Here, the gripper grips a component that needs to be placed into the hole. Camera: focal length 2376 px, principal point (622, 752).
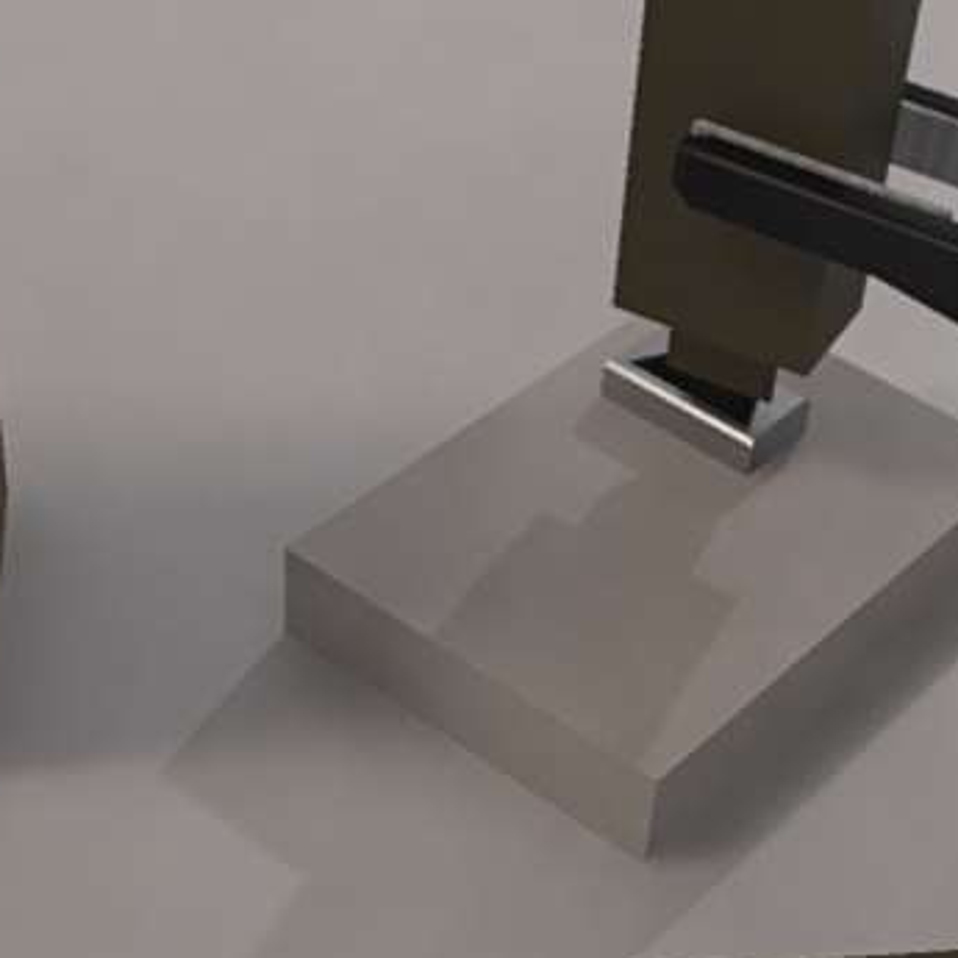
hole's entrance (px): (707, 380)
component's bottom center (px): (727, 374)
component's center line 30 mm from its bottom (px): (774, 62)
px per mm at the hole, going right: 11.3
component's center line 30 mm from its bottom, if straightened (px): (779, 63)
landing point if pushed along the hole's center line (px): (724, 393)
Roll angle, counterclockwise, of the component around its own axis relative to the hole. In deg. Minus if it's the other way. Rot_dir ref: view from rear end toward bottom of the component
11
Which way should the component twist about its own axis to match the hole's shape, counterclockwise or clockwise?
clockwise
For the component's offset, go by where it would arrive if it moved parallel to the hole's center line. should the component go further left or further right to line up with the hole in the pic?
further left
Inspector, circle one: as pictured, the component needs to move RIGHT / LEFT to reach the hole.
Left
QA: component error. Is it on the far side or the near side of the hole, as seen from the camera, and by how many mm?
Near side, 1.6 mm
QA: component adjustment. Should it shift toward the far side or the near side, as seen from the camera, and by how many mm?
Far side, 1.6 mm
